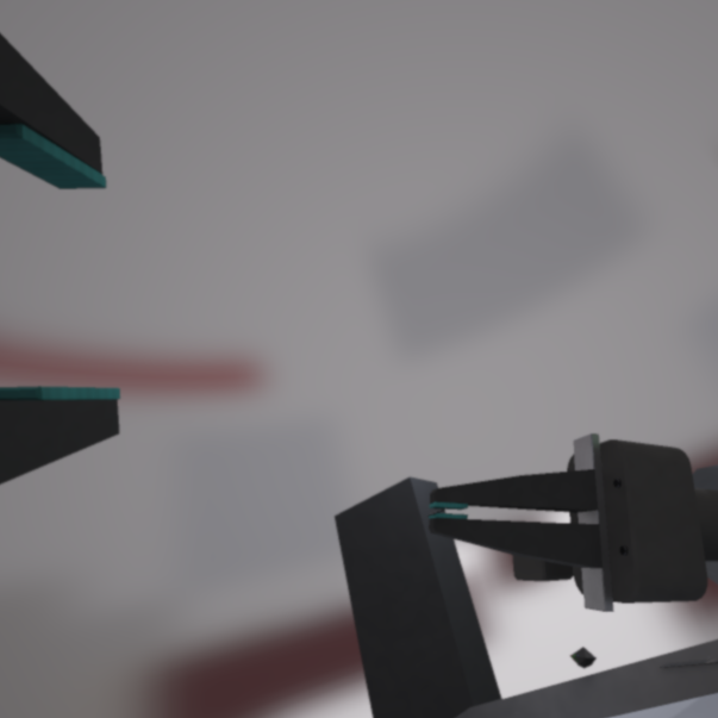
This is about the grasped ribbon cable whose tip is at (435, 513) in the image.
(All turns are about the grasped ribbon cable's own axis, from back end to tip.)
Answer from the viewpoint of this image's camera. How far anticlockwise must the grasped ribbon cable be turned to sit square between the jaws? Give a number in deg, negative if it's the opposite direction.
-19.0
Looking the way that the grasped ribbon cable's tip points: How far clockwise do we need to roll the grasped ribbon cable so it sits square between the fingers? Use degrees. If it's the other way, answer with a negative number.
-19.0
